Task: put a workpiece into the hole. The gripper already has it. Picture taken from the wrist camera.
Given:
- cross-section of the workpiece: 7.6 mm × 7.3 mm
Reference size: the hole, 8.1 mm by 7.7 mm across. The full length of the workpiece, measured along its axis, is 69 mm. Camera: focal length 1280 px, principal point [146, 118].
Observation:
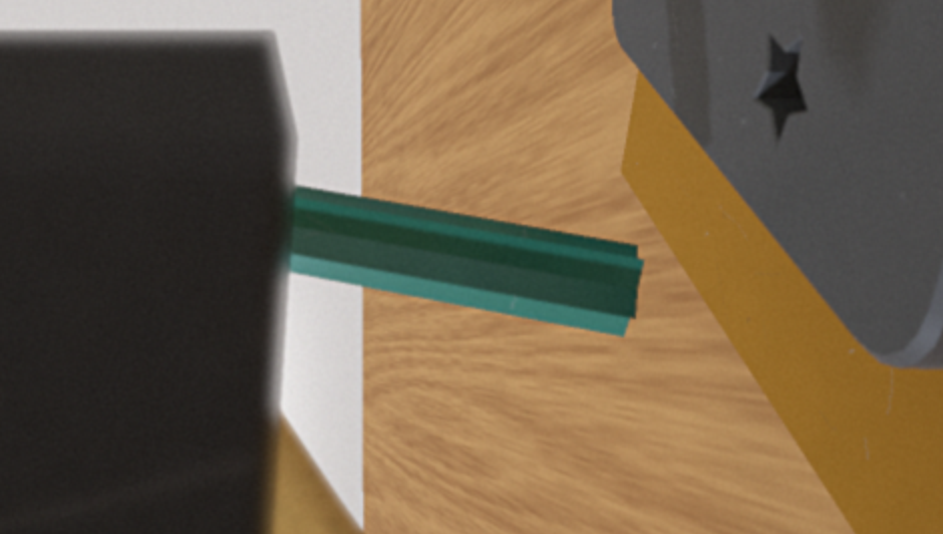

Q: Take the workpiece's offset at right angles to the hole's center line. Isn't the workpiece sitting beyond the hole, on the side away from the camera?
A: Yes

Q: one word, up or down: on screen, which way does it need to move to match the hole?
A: up

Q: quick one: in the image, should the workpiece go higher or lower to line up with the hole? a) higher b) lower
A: a

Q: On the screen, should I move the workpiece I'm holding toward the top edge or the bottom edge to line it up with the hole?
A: top

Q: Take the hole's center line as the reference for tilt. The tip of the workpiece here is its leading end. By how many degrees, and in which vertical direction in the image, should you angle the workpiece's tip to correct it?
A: 9° up

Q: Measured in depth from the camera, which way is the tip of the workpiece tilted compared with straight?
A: Toward the camera

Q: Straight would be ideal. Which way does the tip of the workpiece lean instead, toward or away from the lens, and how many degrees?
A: Toward the lens, 11°
